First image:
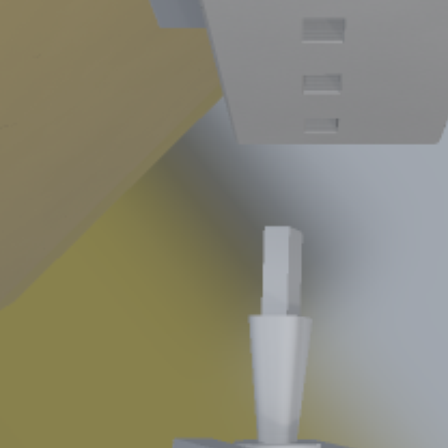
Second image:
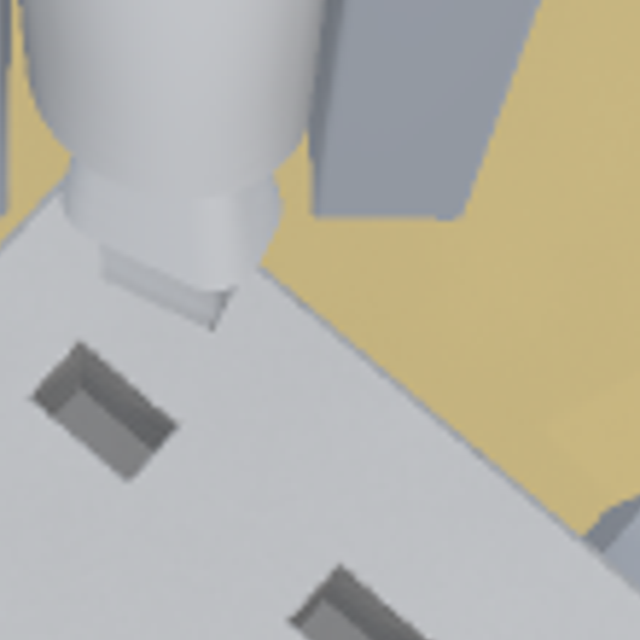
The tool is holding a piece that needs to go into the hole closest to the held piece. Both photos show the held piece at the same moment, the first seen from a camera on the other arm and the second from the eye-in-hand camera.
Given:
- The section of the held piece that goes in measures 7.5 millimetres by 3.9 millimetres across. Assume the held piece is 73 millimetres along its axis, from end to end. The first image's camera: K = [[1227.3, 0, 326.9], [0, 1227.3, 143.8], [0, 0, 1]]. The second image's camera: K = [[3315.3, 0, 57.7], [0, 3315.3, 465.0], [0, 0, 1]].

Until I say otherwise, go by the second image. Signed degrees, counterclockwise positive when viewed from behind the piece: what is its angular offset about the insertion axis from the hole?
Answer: +14

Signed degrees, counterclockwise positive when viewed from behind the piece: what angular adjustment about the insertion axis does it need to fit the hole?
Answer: -14

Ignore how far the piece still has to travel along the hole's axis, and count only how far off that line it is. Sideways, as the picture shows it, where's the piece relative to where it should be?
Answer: Too far right

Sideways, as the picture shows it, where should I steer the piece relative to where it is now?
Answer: Further left

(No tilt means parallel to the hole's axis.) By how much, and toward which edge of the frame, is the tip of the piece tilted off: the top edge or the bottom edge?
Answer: 4° toward the bottom edge

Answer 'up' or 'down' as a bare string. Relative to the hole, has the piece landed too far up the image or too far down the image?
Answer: up

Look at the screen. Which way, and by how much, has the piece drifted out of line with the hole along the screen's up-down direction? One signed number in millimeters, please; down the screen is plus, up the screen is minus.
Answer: -4.2 mm

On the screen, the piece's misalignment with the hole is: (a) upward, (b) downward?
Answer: (a) upward

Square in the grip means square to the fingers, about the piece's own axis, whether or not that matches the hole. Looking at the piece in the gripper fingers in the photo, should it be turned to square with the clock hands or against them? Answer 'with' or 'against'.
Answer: against

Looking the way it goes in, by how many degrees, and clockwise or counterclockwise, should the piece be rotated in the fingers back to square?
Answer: It should be rotated 27° counterclockwise back to square.

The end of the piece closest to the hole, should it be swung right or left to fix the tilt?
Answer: It should be swung left.
